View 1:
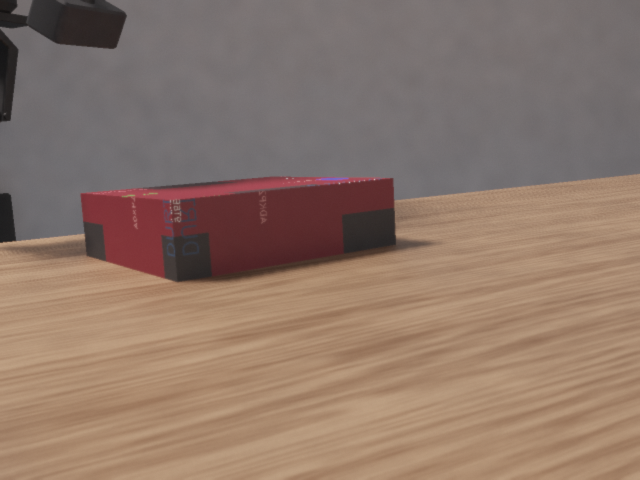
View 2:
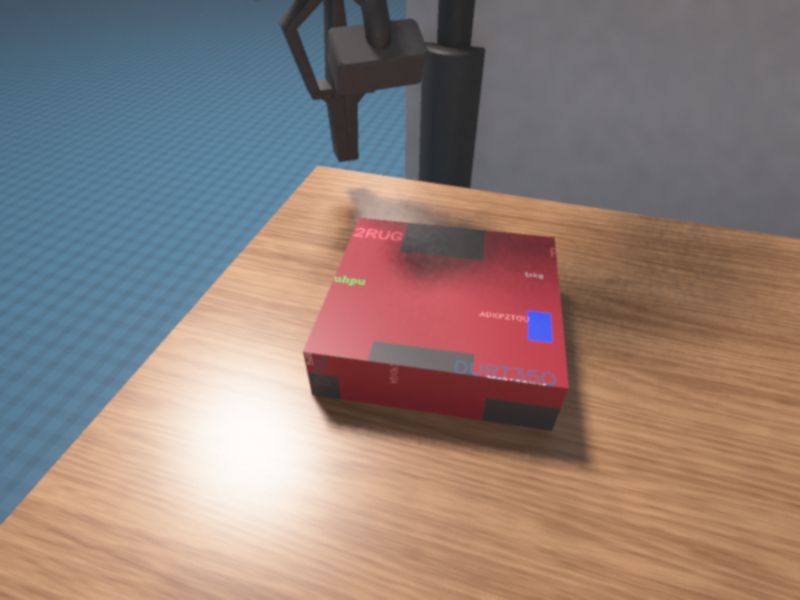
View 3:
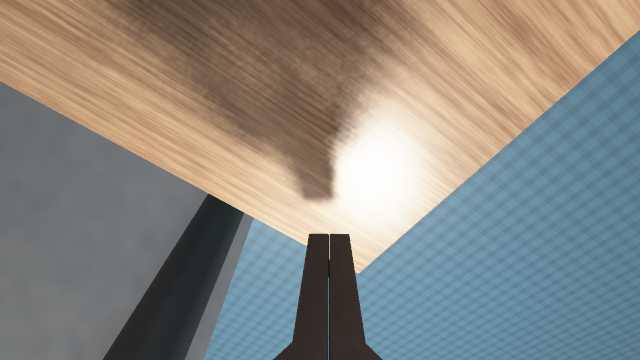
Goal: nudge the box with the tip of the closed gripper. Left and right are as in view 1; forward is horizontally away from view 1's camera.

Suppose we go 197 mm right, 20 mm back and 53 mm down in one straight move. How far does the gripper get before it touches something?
About 114 mm
